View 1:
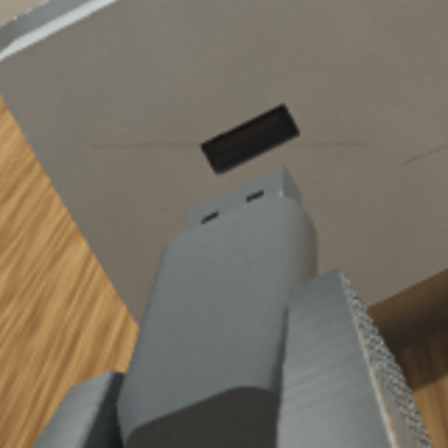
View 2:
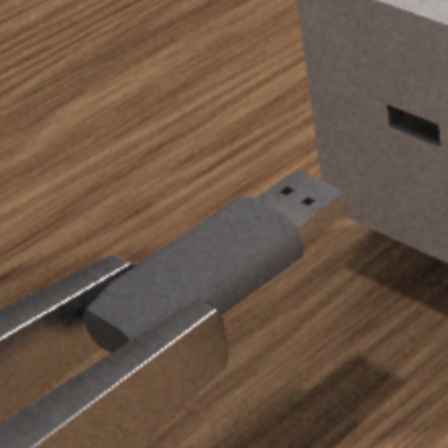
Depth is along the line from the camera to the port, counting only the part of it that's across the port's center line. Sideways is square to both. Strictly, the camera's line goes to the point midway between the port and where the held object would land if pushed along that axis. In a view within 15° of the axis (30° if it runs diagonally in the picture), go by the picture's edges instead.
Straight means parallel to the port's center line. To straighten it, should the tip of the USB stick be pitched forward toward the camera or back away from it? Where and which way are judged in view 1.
The tip should be pitched back away from the camera.
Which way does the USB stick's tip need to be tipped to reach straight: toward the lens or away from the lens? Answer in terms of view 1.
Away from the lens, by 2.6°.
